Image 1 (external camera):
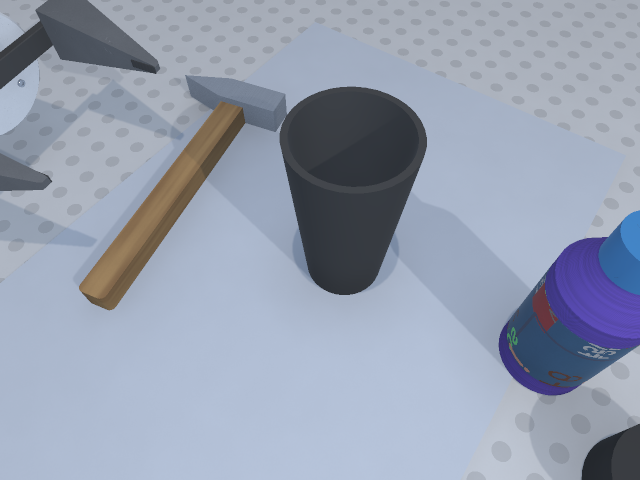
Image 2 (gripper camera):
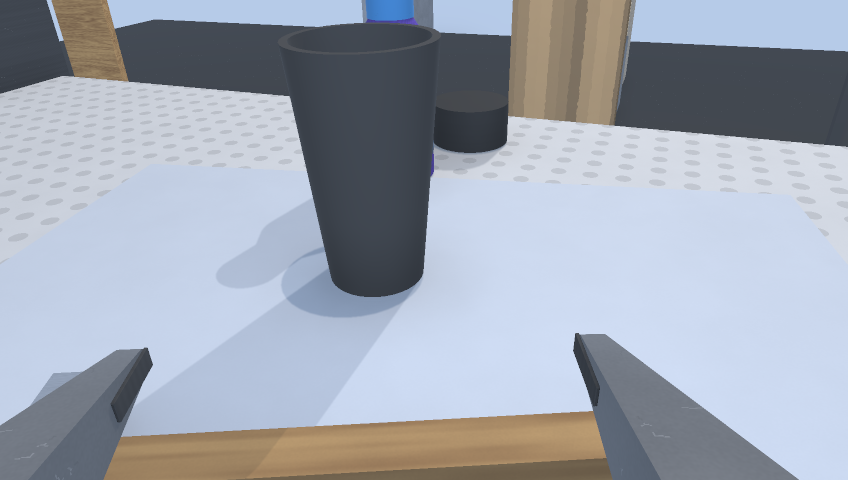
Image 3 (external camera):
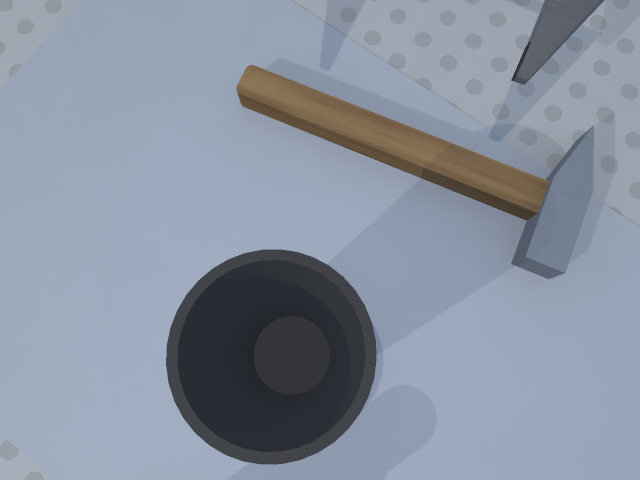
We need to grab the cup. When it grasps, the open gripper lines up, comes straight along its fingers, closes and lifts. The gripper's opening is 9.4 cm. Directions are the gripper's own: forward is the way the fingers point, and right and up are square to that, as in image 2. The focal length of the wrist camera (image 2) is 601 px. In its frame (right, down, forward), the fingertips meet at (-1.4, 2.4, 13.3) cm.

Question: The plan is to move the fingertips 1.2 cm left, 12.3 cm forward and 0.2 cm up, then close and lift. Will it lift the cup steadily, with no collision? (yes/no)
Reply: no

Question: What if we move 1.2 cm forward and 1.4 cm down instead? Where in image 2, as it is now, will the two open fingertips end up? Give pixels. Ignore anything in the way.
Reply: (182, 367) and (557, 354)

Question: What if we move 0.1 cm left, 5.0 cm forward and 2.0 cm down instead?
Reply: (224, 300) and (527, 290)
